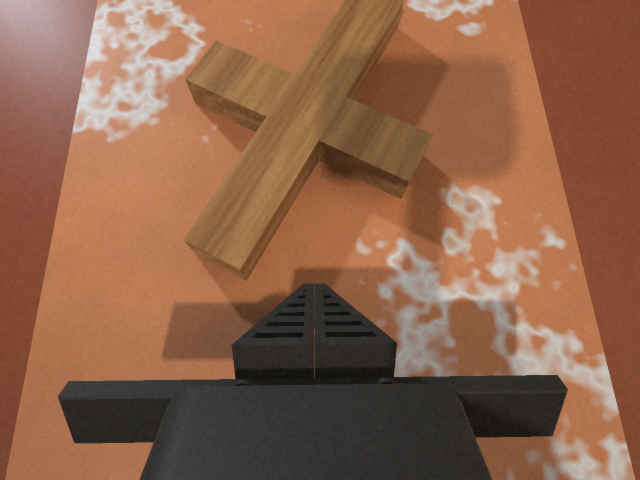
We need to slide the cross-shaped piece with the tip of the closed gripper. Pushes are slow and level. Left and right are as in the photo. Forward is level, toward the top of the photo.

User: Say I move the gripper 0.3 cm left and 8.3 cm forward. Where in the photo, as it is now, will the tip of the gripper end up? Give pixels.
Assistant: (306, 106)

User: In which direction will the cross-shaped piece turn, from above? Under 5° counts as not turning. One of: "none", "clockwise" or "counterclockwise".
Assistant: none
